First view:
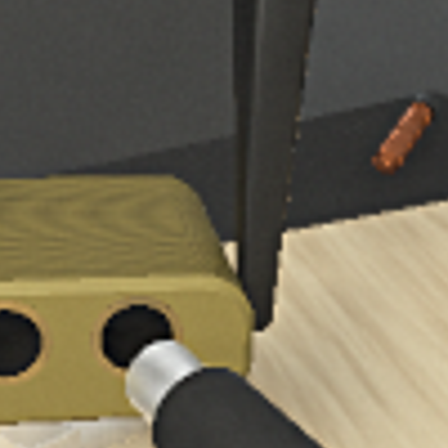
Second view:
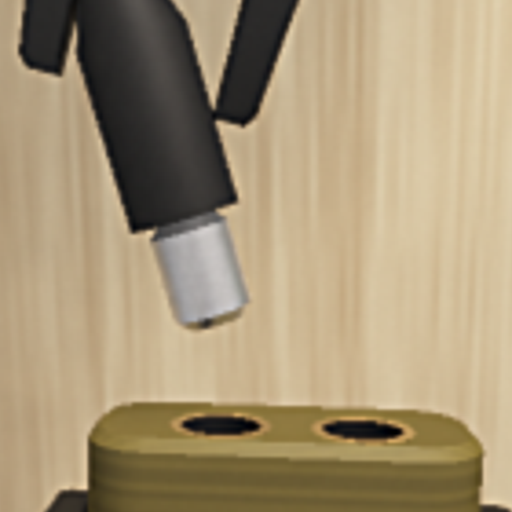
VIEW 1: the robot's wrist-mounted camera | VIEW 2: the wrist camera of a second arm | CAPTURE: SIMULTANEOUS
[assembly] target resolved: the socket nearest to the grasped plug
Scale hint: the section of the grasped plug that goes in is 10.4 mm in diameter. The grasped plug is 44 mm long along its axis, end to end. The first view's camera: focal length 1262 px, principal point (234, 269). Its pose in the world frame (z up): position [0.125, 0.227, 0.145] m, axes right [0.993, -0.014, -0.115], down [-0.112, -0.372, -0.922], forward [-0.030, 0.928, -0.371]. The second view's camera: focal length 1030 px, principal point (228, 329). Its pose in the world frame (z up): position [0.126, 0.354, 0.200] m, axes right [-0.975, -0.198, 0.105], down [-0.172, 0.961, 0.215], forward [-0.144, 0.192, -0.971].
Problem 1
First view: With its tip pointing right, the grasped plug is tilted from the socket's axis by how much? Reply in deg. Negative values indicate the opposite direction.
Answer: -17
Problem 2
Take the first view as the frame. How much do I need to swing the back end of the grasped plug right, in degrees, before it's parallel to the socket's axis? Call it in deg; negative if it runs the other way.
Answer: -17
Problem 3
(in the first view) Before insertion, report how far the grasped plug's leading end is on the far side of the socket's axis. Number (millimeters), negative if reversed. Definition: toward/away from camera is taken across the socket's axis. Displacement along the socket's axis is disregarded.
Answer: -1.6
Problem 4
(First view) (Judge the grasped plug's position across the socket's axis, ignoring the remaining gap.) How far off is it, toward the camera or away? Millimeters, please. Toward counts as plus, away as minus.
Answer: +1.6 mm
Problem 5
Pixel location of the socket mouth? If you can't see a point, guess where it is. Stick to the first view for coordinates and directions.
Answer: (136, 338)
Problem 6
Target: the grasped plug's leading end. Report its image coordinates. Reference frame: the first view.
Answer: (155, 372)
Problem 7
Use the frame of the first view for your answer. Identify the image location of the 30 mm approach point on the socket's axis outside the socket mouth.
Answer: (166, 447)
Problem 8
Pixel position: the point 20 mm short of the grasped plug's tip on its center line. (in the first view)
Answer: (226, 441)
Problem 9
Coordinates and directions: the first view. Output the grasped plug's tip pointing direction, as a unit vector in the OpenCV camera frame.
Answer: [-0.48, -0.35, 0.81]
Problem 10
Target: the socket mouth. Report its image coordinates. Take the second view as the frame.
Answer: (221, 425)
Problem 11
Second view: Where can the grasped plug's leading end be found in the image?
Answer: (216, 322)
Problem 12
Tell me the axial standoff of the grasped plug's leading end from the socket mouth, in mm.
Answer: 14.1 mm
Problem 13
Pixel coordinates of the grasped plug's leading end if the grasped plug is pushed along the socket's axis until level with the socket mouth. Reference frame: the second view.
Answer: (213, 428)
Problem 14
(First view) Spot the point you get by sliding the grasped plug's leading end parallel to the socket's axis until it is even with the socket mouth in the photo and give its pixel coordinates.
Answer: (142, 326)
